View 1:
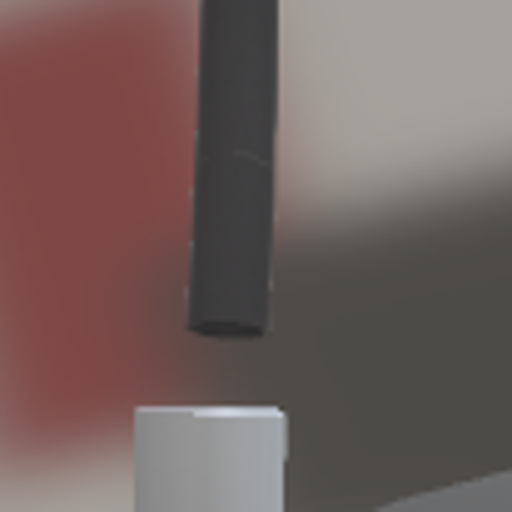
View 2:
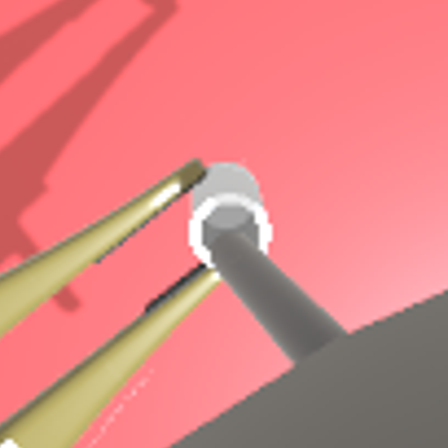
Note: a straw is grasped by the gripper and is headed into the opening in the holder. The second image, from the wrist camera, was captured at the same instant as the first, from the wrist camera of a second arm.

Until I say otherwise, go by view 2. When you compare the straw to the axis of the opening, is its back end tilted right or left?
right

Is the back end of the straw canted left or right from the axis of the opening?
right
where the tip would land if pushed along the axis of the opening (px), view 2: (230, 243)
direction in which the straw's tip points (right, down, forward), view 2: [-0.17, -0.25, 0.95]

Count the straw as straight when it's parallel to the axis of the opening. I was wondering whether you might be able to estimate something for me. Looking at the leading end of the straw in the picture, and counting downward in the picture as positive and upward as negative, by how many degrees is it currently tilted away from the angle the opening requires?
+2°

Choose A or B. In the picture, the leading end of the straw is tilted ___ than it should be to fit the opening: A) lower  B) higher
A

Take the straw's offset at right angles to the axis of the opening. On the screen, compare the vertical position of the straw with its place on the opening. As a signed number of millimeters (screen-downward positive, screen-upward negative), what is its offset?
+2.1 mm

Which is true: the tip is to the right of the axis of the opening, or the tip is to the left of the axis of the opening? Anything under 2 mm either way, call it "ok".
ok
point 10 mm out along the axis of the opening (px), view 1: (210, 314)
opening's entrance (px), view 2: (230, 233)
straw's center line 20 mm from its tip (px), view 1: (235, 151)
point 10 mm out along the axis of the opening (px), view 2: (231, 245)
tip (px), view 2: (231, 254)
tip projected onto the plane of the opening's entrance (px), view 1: (227, 409)
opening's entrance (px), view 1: (209, 409)
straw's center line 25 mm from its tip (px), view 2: (260, 285)
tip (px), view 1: (227, 330)

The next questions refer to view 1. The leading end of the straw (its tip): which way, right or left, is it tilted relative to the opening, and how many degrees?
Left, 3°

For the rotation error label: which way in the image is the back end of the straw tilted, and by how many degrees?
Right, 3°
